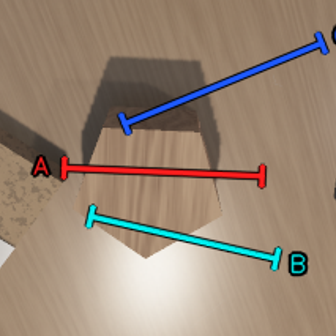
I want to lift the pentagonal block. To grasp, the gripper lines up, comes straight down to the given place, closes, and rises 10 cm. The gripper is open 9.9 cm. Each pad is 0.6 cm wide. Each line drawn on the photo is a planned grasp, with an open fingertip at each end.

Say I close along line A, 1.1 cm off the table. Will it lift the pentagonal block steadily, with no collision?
Yes
